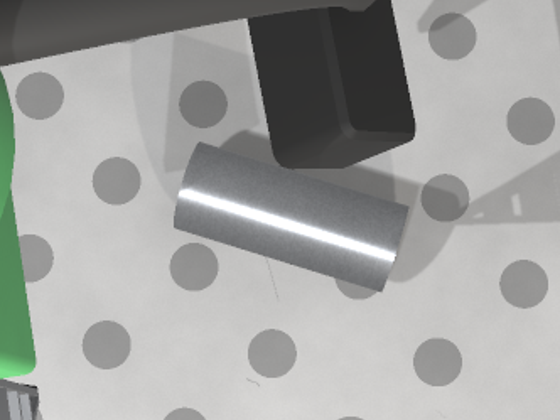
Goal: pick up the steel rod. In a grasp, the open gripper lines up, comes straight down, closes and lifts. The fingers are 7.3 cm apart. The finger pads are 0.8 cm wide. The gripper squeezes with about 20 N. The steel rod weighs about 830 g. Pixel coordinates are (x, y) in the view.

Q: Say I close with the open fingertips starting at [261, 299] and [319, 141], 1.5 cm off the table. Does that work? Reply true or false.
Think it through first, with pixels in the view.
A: Way in: clear.
The fingers overlap it by 2.3 cm from their tips.
Width at the pads: 3.8 cm
Once gripped, the pads press on it head-on.
Weight: about 830 g
Center of mass: [291, 217], 0.0 cm horizontally from the middle of where it's gripped
The pads can hold that.
Answer: true
